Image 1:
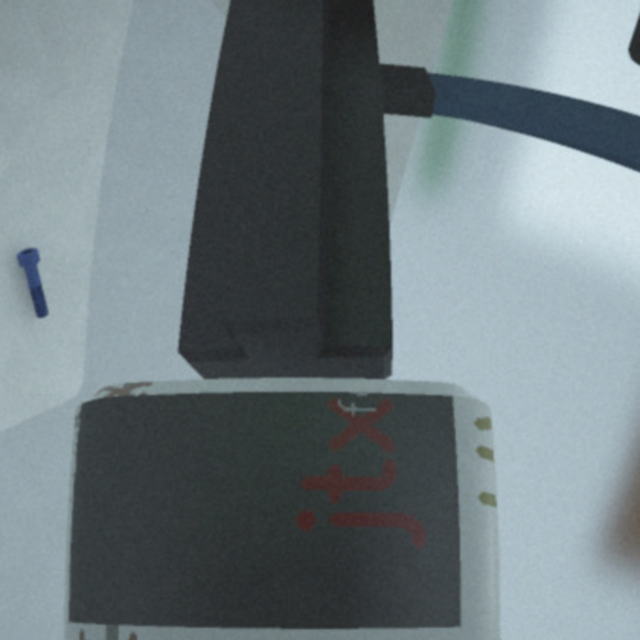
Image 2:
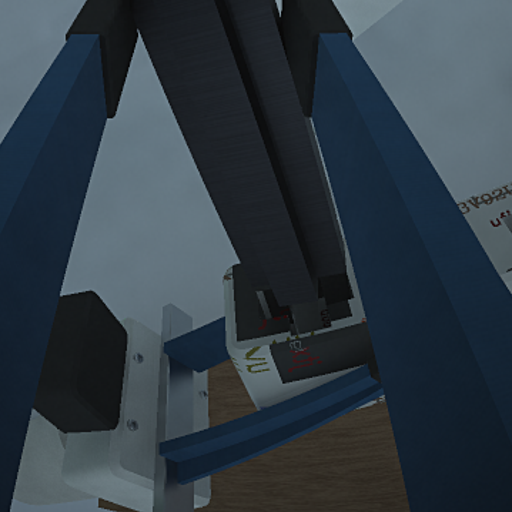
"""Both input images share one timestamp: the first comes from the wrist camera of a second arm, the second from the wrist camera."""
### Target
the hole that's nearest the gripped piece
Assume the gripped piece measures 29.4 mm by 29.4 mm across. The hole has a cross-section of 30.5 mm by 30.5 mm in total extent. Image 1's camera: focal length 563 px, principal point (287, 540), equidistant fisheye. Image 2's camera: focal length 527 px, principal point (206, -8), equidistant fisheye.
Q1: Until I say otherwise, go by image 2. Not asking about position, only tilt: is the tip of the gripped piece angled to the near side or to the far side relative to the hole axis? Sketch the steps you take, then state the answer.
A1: If it were straight, the gripped piece would be seen about 42° from end-on
It's seen about 40° from end-on
Its back end leans 42 - 40 = 2° to the near side, so its tip points to the far side
=> far side
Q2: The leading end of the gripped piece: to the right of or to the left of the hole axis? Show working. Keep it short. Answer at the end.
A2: Tip at (299, 268), hole at (304, 295)
Gap along the axis ≈ 11.5 mm
Pushed straight in, it lands at (305, 290)
Its miss has a component of 2.5 px right
Scale that way ≈ 3.11 px/mm
Offset = 2.5 / 3.11 = 0.8 mm
=> right
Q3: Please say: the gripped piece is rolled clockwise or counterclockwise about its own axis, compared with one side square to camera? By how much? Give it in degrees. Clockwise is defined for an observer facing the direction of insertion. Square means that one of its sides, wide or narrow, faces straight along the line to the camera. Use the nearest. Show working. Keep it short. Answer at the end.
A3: Across its tip, its midline runs from (257, 274) to (342, 261)
Square to the camera, that would run from (258, 282) to (340, 253)
So it's rolled about 14° clockwise
=> 14° clockwise
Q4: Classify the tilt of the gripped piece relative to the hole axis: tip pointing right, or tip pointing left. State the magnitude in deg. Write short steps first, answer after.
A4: Tip at (299, 268)
50 mm back along its center line: (257, 151)
If it were straight, that would be at (266, 145)
The difference has a component of 10.1 px left
At about 3.88 px/mm, that's 10.1 / 3.88 = 2.6 mm
Its back end leans asin(2.6 / 50) = 3° that way, so its tip points right
=> 3° right
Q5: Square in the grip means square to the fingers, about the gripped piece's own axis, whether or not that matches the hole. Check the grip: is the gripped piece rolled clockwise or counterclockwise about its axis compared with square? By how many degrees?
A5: 7° clockwise
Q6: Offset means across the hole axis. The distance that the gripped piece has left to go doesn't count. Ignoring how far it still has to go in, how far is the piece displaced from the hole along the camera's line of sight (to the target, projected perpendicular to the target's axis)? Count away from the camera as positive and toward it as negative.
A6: +2.2 mm
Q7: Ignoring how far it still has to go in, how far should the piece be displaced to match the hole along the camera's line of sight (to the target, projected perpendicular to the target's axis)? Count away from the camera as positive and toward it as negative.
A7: -2.2 mm
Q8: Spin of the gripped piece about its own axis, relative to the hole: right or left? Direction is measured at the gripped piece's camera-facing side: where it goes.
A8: left
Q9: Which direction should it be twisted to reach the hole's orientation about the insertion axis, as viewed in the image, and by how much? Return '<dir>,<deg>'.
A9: counterclockwise,9
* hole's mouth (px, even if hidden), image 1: (304, 446)
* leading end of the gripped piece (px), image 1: (288, 370)
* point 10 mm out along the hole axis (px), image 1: (304, 377)
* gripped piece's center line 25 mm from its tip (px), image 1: (294, 225)
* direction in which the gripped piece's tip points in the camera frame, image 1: [-0.04, 1.00, -0.05]
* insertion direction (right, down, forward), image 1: [0.00, 1.00, -0.10]
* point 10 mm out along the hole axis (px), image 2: (299, 277)
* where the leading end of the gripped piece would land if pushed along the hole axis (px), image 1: (288, 447)
